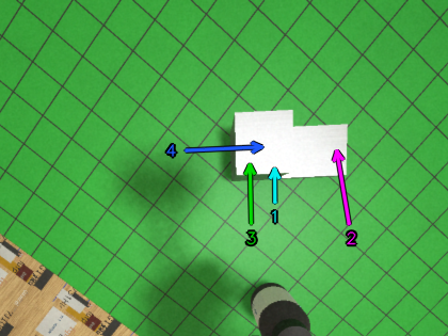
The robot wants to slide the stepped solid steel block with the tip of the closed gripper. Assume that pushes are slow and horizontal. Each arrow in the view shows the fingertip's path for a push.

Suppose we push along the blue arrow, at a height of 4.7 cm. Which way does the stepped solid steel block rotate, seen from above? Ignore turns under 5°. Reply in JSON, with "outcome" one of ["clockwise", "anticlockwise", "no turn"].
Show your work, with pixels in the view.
The push goes from (186, 150) to (261, 146).
In the view, it goes mostly right.
The center of mass is at (273, 151). Projected to the push's height, it's at (278, 146).
The push's line passes through the center of mass.
Pushing right, through the center of mass, slides it with almost no turn.
Answer: {"outcome": "no turn"}
